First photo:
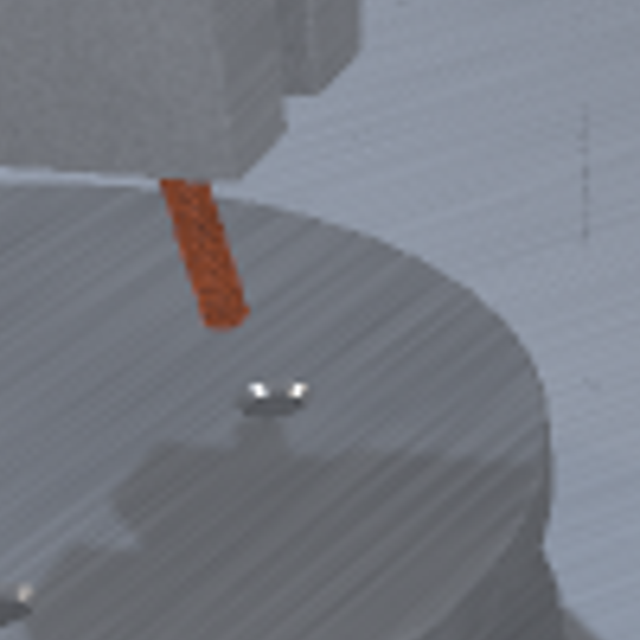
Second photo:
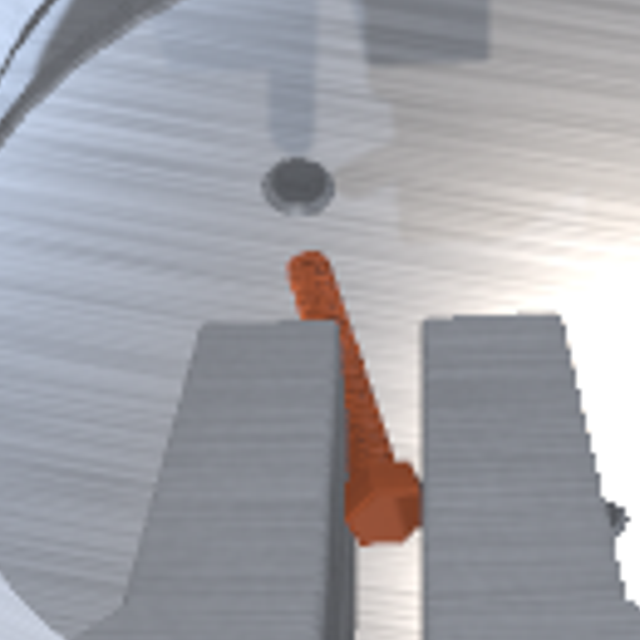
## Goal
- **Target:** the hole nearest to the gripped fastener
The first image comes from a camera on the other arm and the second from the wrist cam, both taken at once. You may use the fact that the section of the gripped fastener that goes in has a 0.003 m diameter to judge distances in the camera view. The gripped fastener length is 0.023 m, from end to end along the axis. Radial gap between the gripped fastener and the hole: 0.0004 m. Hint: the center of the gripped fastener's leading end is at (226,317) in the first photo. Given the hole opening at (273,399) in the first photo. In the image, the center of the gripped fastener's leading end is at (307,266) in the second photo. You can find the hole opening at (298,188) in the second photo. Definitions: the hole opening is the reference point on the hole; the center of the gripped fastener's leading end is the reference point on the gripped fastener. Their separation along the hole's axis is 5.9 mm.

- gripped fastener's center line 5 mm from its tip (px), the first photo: (206,254)
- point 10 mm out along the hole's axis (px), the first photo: (258,254)
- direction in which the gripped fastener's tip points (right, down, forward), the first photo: [0.19, 0.78, 0.60]
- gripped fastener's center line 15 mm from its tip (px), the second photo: (357,421)
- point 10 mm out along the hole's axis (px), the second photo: (290,278)
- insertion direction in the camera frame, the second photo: [0.06, -0.42, 0.90]
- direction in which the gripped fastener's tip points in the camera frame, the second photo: [-0.19, -0.46, 0.87]
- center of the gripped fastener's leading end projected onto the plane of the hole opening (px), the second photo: (311,214)
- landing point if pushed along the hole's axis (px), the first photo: (235,401)
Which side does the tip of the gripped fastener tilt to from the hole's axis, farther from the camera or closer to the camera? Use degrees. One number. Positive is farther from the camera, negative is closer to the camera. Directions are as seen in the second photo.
-2
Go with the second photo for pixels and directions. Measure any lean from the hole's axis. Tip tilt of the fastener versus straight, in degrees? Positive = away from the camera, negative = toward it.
-2°
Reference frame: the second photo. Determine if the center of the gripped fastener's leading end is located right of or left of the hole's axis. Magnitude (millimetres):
1.0 mm right
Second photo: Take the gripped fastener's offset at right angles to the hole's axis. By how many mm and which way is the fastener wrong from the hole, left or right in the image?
1.0 mm right
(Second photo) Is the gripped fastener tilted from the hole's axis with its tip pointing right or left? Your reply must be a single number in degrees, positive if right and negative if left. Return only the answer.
-14
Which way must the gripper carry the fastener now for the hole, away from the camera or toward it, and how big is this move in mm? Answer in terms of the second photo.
Toward the camera, 2.1 mm.
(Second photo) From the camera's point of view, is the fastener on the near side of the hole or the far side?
The far side.
